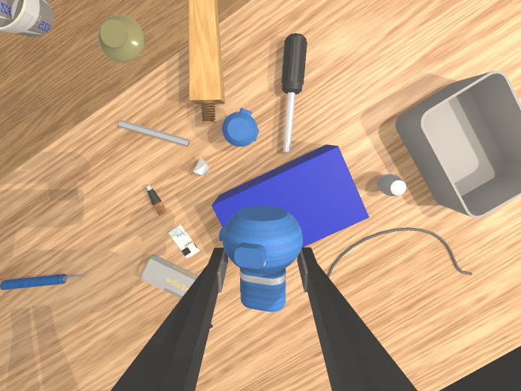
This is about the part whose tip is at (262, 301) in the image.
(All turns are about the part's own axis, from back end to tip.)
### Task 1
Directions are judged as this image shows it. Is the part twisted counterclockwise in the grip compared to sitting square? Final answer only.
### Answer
no

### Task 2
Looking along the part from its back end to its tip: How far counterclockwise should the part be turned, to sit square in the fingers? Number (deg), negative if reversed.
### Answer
15

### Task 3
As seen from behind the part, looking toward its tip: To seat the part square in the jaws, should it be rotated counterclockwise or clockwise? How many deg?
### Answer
15° counterclockwise

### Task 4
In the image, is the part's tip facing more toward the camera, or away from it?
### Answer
away

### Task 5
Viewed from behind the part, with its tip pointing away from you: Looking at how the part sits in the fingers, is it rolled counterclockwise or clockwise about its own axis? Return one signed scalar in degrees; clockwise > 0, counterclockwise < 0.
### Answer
15
